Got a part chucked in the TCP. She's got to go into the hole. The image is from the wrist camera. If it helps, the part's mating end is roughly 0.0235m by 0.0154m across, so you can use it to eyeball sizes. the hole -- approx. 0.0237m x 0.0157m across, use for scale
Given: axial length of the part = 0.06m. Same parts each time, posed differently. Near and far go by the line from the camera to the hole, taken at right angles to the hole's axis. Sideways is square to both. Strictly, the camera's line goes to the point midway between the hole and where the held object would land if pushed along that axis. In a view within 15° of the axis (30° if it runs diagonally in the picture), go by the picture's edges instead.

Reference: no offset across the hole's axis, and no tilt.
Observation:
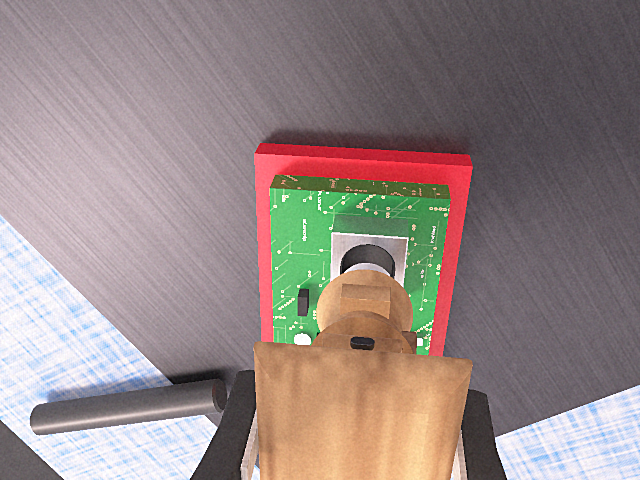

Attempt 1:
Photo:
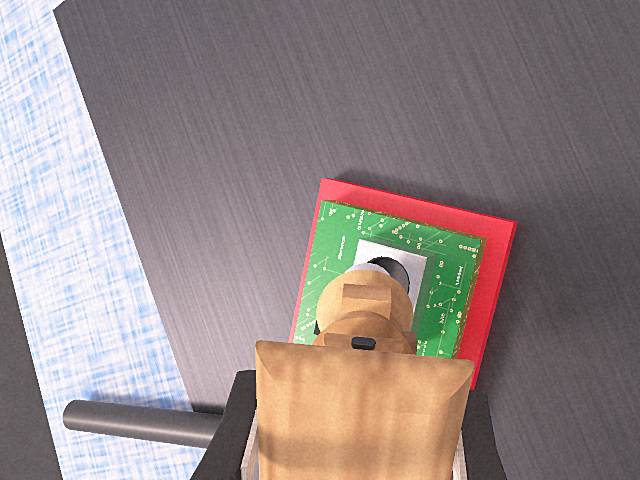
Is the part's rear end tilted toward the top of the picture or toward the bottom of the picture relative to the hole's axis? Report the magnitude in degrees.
Down, 31 deg
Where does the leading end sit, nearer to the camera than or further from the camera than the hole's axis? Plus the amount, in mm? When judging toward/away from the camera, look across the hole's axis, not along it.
Further, 0.1 mm
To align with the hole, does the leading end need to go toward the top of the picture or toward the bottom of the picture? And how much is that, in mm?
Down, 2.0 mm

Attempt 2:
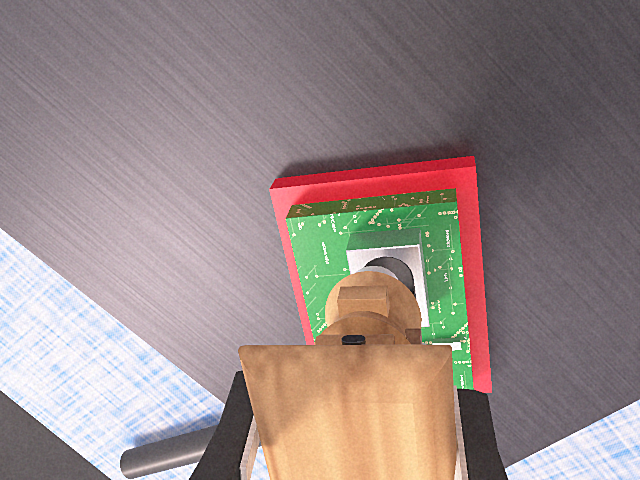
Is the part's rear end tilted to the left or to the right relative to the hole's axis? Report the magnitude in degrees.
0 deg
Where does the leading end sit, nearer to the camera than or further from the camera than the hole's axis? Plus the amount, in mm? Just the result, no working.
Nearer, 5.2 mm
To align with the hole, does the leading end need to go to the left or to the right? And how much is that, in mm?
Right, 3.4 mm

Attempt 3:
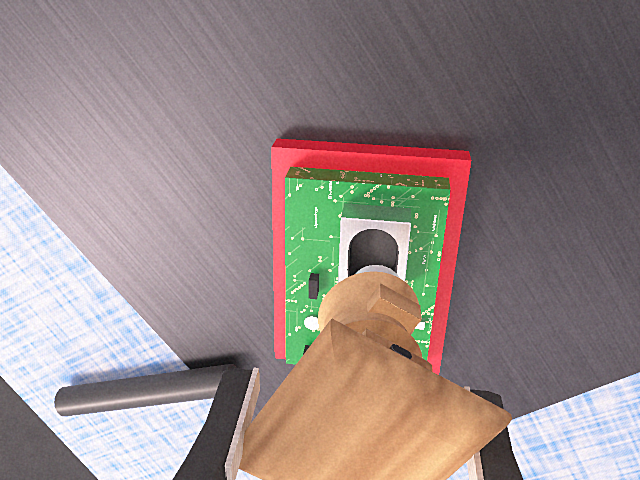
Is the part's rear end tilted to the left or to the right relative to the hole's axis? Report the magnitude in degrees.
Right, 2 deg
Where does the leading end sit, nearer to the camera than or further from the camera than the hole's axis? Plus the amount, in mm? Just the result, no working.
Nearer, 3.1 mm
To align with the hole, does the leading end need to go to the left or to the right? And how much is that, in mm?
Left, 0.1 mm

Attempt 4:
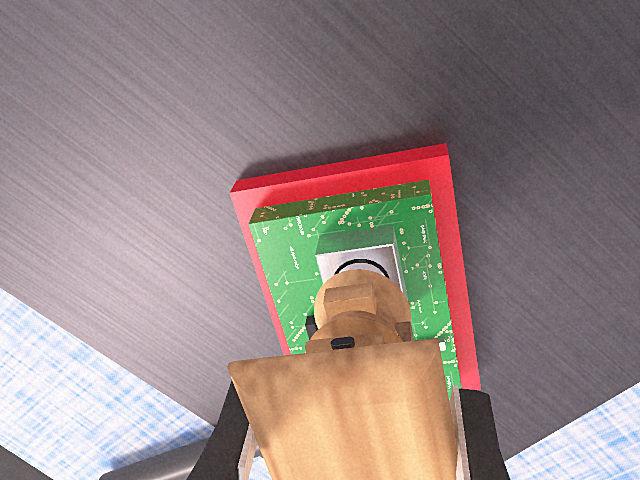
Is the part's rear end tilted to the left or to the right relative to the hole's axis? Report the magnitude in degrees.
0 deg
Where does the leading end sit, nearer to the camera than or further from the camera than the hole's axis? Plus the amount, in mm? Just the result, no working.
0.0 mm
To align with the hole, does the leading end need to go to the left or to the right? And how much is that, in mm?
0.0 mm

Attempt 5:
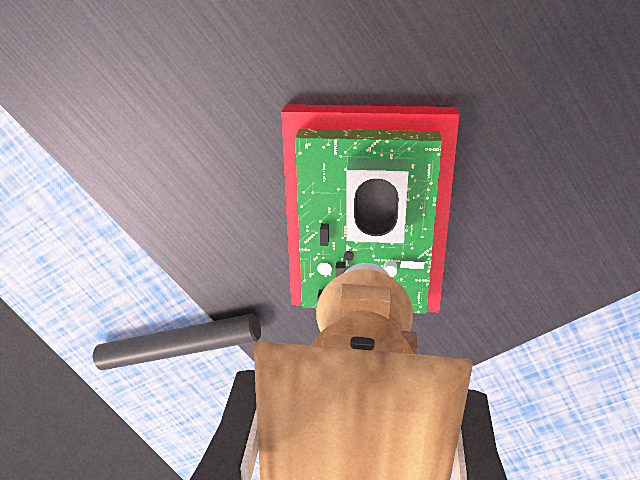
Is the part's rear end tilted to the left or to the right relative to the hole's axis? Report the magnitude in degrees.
0 deg
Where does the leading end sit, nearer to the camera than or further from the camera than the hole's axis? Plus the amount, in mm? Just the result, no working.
Nearer, 1.0 mm
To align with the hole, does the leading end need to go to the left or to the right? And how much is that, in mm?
Right, 1.6 mm

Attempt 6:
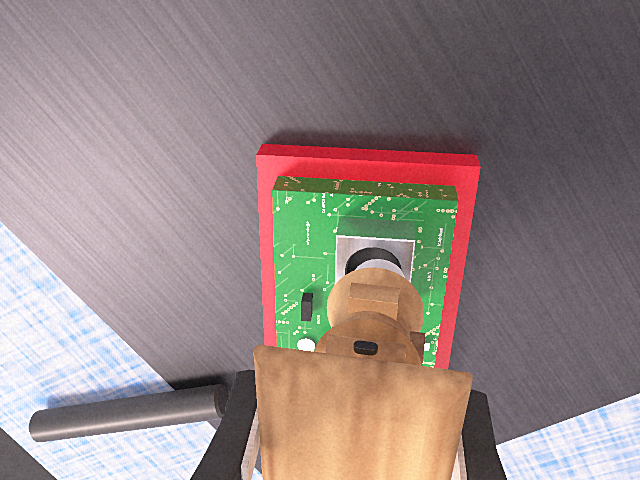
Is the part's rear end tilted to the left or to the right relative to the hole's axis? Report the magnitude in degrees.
Left, 4 deg
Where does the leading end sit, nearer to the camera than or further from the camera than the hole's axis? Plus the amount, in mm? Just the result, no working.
Nearer, 0.4 mm
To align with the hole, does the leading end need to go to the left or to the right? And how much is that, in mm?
Left, 1.8 mm

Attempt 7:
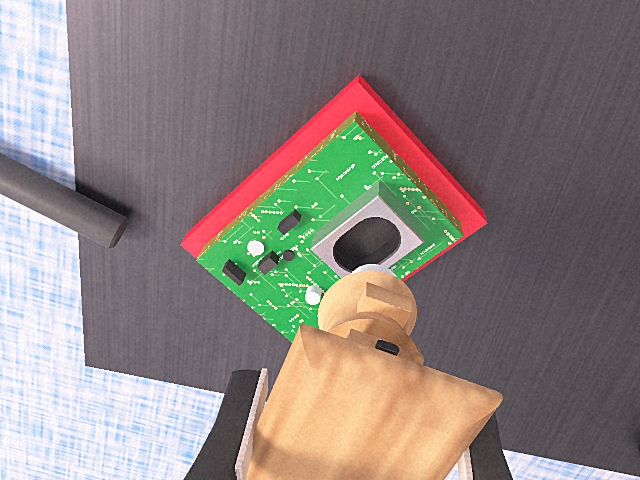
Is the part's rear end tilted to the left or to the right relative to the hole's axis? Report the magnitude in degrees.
0 deg
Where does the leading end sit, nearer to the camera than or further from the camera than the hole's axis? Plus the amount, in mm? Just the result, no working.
Further, 1.1 mm
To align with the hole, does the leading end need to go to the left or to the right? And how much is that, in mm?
Left, 1.6 mm
